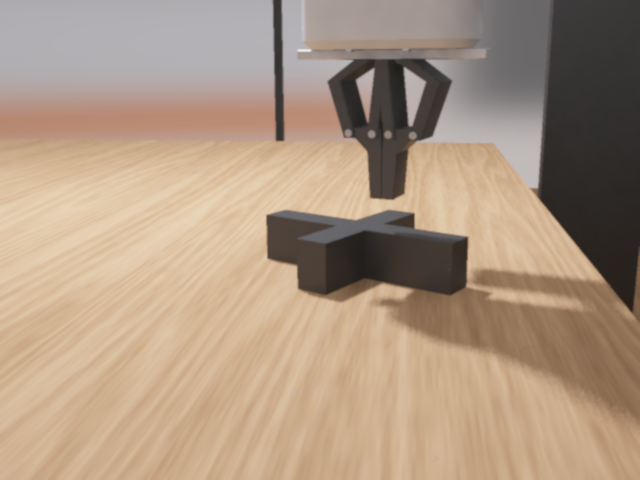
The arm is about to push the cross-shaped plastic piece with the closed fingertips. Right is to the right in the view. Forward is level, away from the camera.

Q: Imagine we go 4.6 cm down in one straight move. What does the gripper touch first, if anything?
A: The cross-shaped plastic piece
